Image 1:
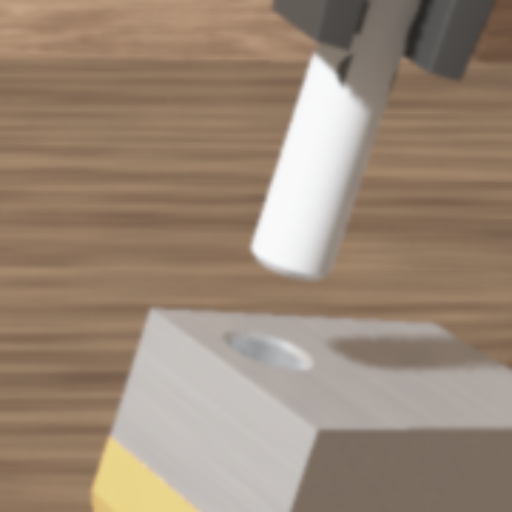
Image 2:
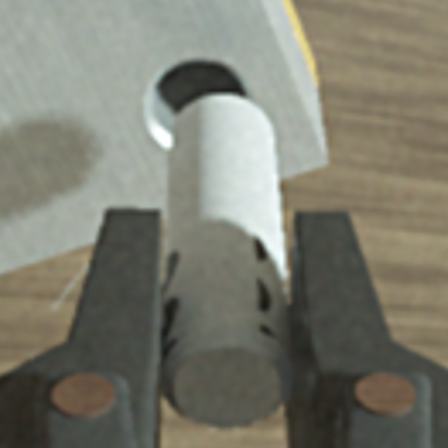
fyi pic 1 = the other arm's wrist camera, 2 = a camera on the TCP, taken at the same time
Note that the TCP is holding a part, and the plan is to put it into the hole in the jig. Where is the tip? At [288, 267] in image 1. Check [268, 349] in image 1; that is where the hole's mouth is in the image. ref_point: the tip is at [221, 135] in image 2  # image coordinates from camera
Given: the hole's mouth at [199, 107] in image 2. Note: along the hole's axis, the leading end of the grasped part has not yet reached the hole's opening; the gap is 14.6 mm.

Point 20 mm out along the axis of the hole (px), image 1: [307, 229]
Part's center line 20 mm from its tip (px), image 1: [329, 143]
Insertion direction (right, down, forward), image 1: [-0.31, 0.94, 0.16]
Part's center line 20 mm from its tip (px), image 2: [223, 226]
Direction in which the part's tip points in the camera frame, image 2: [-0.08, -0.53, 0.84]
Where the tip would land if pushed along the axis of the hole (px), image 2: [219, 80]
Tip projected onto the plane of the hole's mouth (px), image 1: [259, 356]

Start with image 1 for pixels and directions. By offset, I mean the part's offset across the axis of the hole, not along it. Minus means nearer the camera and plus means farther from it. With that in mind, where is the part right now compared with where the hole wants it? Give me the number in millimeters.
-4.6 mm

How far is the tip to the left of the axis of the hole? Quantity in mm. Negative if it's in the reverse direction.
1.0

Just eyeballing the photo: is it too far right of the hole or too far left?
It's too far left.

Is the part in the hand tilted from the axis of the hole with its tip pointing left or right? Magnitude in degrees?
0 deg

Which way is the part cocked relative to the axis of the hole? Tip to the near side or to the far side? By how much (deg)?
0 deg
